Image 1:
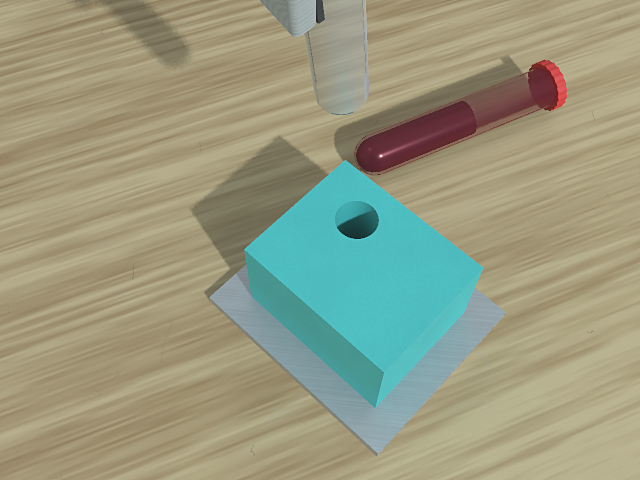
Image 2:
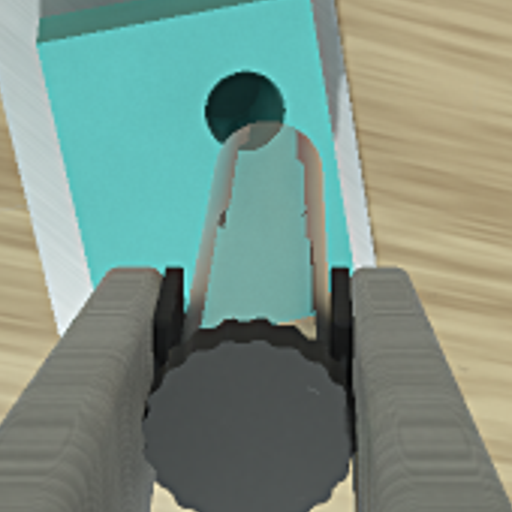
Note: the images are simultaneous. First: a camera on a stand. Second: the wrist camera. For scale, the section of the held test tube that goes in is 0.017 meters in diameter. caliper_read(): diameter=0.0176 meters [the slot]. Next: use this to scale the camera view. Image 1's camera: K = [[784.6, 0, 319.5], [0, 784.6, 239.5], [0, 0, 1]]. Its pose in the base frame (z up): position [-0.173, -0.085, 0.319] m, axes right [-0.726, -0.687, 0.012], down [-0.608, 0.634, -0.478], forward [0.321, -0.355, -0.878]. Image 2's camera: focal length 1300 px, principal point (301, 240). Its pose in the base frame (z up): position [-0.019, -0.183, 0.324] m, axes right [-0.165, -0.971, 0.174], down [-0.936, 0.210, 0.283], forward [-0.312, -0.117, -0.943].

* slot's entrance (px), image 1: (356, 219)
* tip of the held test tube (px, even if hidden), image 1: (341, 92)
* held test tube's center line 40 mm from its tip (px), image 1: (333, 16)
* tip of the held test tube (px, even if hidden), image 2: (269, 171)
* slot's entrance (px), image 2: (245, 111)
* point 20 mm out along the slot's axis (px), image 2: (258, 130)
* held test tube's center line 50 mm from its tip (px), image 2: (259, 301)
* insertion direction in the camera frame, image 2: [-0.17, -0.28, 0.94]
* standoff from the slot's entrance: 78 mm
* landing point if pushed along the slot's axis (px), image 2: (213, 86)
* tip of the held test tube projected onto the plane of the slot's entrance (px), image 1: (334, 218)

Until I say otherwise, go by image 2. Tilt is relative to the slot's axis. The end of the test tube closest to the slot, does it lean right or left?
It leans right.

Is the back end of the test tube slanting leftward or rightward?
It slants leftward.

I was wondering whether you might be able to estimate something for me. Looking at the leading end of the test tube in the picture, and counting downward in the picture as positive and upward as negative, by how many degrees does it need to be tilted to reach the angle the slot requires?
+5°

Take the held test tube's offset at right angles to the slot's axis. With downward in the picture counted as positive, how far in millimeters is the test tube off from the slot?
-6 mm

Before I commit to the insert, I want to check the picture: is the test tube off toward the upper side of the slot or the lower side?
It's off toward the upper side in the picture.
